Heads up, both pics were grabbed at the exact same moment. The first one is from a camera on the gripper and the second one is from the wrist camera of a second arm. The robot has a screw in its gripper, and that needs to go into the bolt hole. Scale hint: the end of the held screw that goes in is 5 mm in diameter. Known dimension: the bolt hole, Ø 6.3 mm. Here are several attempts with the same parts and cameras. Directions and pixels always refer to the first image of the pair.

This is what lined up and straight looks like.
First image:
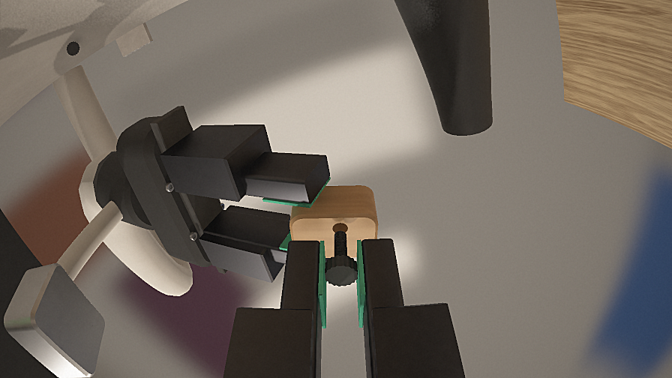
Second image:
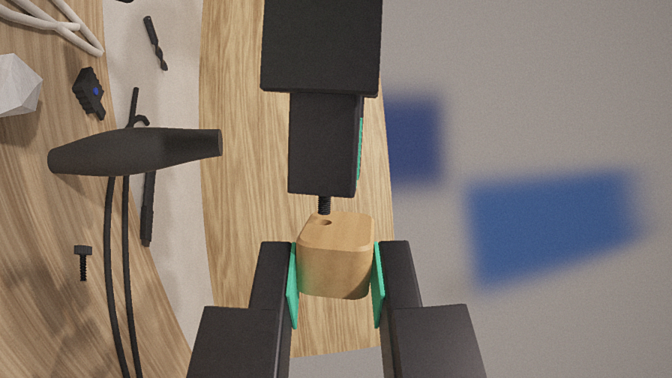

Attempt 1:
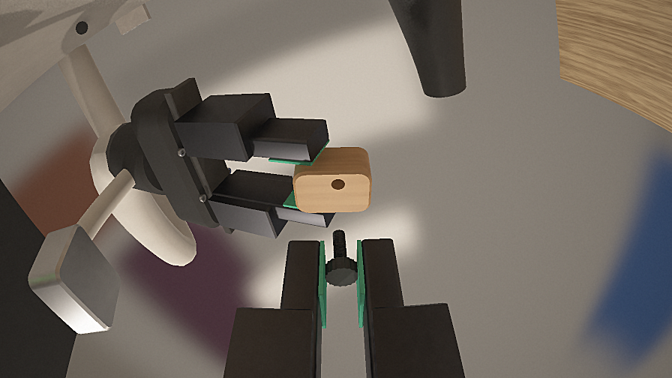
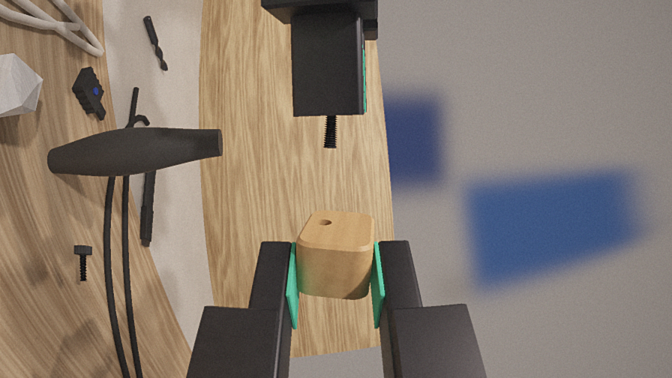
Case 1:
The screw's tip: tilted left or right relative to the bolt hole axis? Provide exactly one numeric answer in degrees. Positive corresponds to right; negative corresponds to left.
-2.4

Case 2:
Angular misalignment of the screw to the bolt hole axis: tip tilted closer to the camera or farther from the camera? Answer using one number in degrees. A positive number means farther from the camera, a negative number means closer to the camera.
0.1

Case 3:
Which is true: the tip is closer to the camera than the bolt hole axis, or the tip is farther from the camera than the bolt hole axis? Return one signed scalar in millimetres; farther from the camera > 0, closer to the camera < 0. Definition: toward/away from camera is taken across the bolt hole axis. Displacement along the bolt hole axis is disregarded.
1.2

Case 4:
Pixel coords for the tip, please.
x=338, y=233

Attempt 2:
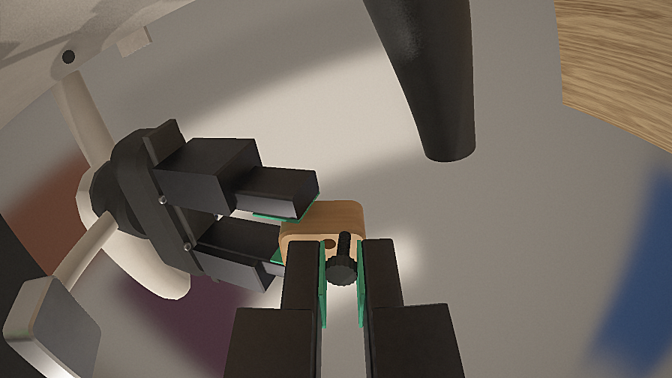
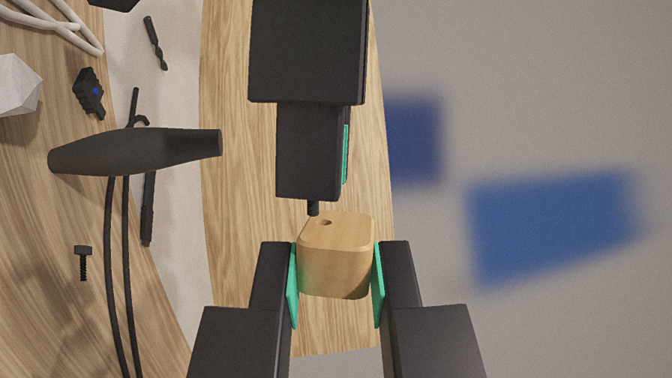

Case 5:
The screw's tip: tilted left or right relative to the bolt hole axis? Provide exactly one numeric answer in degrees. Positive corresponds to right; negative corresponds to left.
5.9

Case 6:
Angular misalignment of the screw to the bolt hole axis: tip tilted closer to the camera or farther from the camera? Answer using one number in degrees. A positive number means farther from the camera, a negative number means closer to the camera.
0.8

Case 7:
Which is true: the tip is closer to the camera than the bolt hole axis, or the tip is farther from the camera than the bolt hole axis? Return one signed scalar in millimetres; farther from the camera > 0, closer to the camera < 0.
-5.4

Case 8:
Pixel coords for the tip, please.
x=345, y=235

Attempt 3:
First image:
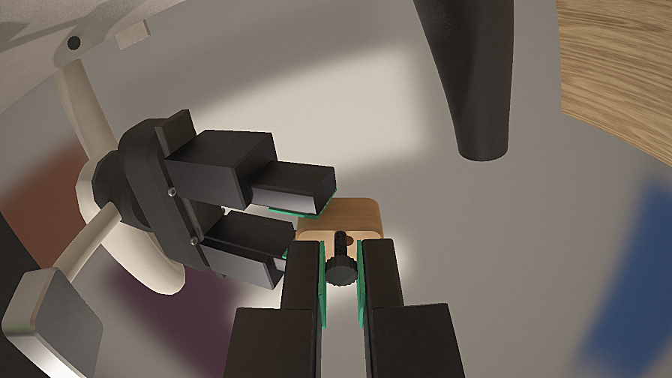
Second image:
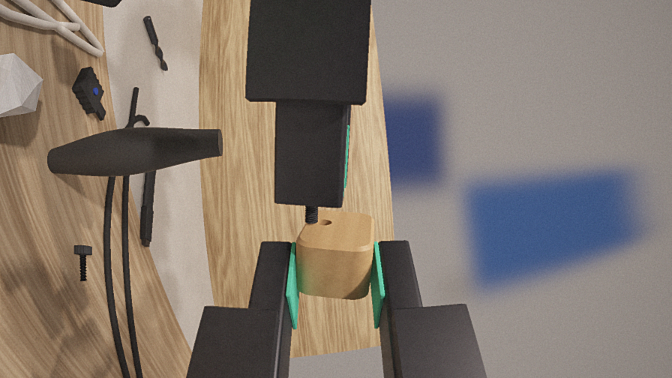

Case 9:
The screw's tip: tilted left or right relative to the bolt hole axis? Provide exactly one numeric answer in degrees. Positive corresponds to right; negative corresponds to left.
0.0

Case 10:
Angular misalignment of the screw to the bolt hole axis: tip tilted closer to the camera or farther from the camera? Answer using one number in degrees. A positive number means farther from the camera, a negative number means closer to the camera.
0.0

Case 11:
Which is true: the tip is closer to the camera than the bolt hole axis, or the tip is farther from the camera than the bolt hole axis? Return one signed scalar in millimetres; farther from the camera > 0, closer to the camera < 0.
-4.3

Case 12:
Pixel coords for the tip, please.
x=340, y=234

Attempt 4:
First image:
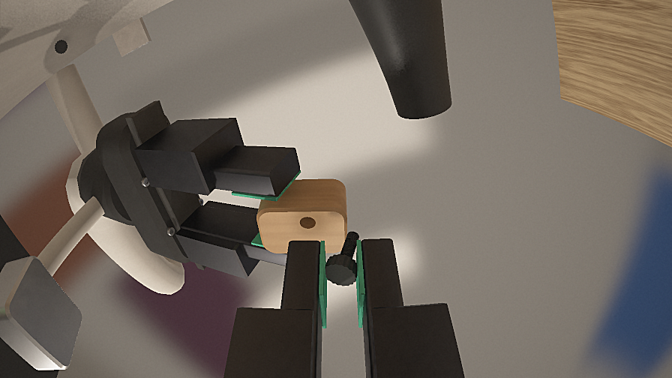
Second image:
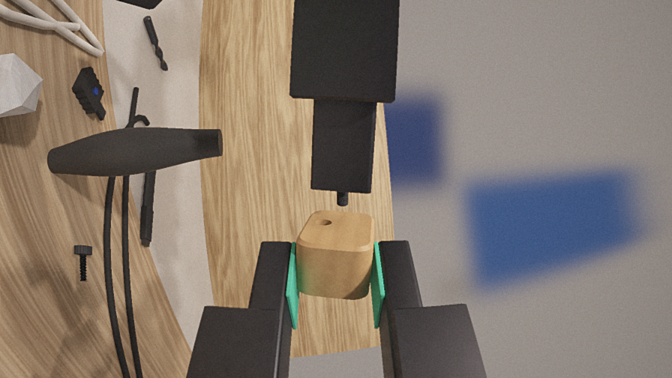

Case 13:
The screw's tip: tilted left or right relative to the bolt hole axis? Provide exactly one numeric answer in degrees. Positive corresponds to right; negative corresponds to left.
15.8

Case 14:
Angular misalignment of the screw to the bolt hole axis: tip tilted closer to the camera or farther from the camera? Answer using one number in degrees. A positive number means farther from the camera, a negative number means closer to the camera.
0.0

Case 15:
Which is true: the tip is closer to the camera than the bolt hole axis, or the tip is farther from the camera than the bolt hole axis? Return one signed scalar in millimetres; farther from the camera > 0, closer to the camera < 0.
4.4

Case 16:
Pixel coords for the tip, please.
x=353, y=235

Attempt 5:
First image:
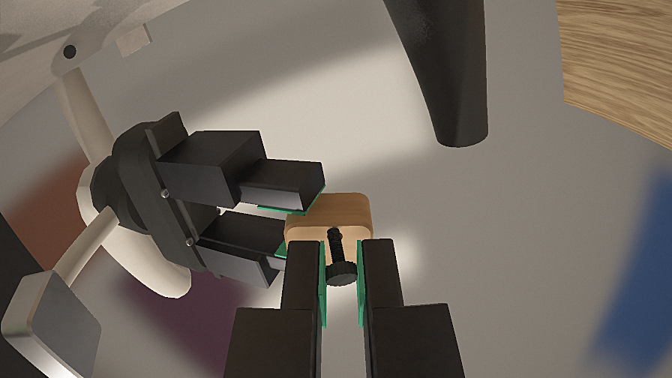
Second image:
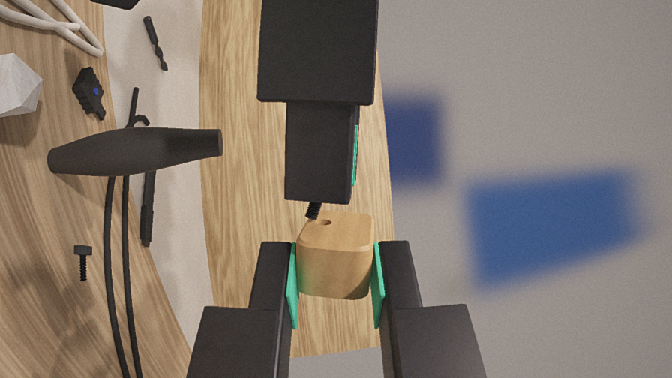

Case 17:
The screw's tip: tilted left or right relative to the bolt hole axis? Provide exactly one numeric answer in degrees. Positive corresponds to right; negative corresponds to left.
-9.4

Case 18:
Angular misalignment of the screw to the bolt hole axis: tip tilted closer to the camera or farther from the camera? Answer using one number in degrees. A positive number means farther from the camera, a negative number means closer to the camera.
-16.0

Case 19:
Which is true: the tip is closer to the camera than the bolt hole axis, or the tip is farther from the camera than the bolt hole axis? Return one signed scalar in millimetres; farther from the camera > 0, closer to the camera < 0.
-4.9

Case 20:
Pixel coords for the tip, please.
x=333, y=230
